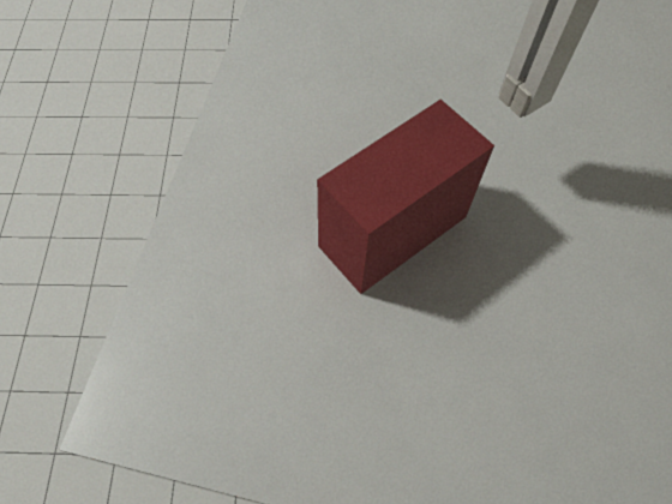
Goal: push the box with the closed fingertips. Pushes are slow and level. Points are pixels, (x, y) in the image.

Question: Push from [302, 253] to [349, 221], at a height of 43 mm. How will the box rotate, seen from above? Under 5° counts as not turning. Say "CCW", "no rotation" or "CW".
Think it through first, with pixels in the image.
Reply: In the image, it goes mostly right.
The center of mass is at [399, 200]. Projected to the push's height, it's at [402, 184].
The push's line passes through the center of mass.
Pushing right, through the center of mass, slides it with almost no turn.
Answer: no rotation
